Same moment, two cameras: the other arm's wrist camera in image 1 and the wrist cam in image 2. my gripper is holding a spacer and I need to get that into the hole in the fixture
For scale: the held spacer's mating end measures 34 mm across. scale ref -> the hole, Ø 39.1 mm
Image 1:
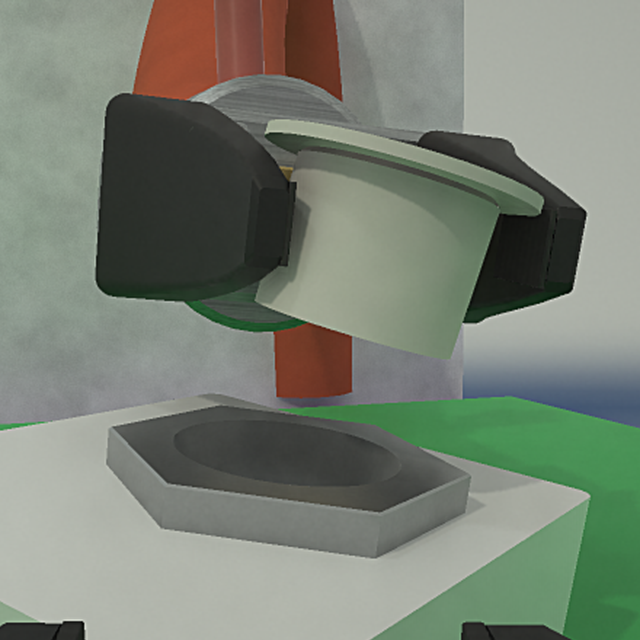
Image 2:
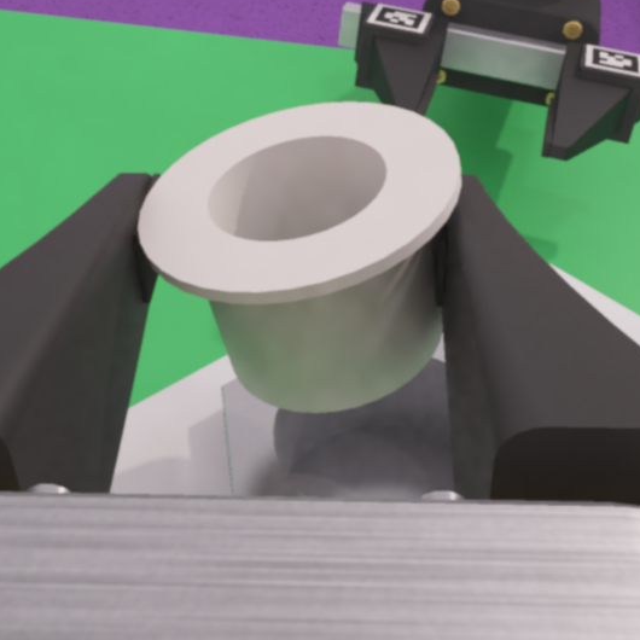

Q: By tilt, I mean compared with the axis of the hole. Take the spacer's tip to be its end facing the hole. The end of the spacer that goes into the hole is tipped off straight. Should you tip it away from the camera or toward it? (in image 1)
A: away
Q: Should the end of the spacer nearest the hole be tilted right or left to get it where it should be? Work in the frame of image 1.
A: right
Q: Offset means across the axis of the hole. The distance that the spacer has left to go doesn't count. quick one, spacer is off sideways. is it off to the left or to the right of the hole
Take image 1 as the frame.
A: to the right
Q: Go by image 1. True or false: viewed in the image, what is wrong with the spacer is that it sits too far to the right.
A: True
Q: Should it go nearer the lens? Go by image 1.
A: Yes
